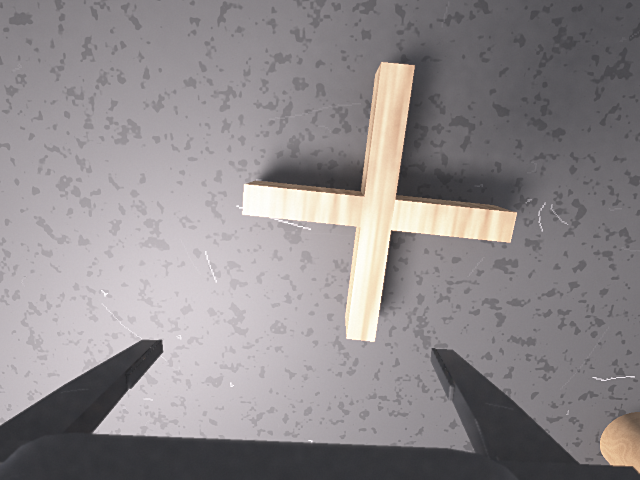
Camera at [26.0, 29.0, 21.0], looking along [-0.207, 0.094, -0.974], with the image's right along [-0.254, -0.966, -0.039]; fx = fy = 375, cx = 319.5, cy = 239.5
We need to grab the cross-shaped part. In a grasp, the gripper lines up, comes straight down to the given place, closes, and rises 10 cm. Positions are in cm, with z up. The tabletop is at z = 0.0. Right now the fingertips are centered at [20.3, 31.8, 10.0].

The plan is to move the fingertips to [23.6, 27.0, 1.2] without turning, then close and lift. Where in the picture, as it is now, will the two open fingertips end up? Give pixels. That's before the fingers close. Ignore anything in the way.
[301, 188] and [468, 191]

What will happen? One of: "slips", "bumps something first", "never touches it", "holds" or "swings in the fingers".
bumps something first
